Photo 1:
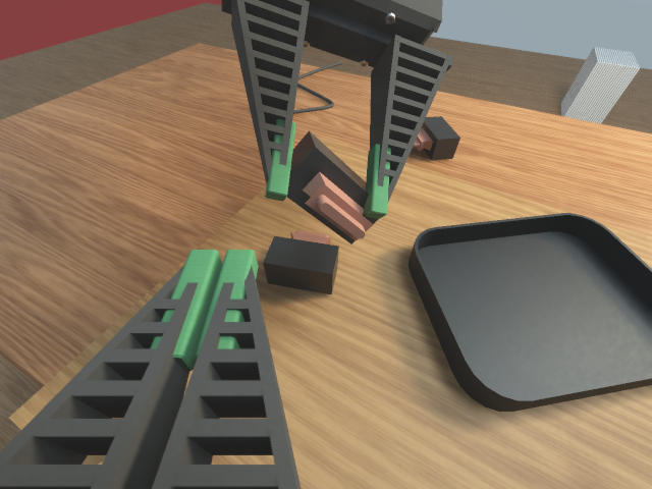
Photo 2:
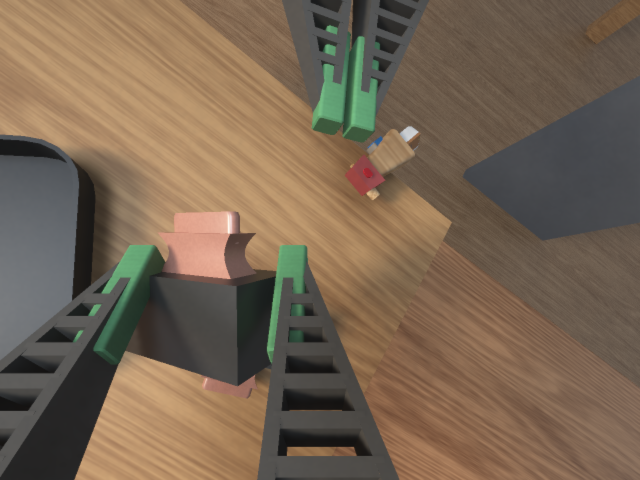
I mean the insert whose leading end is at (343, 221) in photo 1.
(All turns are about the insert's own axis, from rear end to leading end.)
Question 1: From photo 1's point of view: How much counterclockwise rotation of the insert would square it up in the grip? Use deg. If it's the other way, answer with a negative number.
27

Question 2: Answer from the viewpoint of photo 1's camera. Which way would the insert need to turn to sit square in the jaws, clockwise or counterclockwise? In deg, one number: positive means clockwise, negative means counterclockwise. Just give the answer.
-27

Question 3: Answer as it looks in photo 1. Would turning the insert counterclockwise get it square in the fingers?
Yes

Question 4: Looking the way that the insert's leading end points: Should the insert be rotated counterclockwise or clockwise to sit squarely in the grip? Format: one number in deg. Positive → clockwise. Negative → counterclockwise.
27
